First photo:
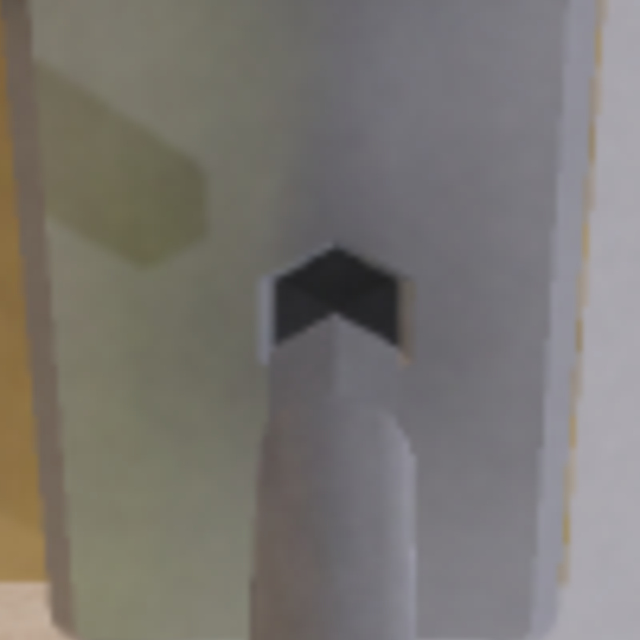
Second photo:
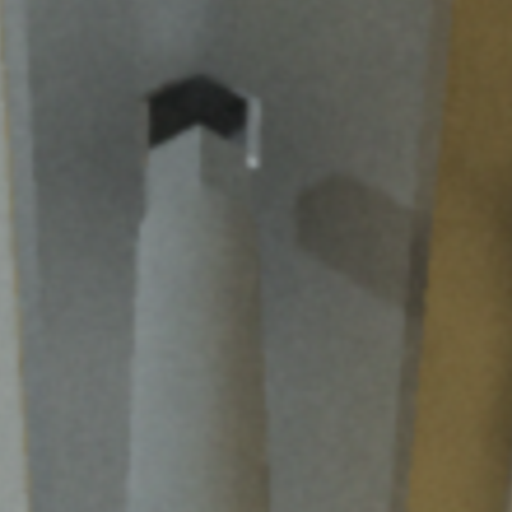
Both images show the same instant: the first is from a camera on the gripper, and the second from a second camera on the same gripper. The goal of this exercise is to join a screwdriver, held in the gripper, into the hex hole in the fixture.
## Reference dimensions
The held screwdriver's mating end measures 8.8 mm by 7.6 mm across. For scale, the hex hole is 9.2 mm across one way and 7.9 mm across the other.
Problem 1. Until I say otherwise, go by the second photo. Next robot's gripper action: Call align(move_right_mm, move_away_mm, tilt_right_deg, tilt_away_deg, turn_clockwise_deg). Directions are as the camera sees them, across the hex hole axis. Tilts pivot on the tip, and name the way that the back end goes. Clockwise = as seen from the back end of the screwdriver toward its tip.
align(0.0, 0.0, 0, 0, 0)
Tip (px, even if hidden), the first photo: (335, 377)
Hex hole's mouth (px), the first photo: (336, 321)
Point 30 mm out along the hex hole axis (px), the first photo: (334, 587)
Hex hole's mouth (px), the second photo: (198, 131)
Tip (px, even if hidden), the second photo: (198, 175)
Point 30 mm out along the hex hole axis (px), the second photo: (197, 340)
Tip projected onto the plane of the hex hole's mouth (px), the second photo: (198, 131)
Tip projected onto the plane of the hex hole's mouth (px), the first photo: (335, 322)
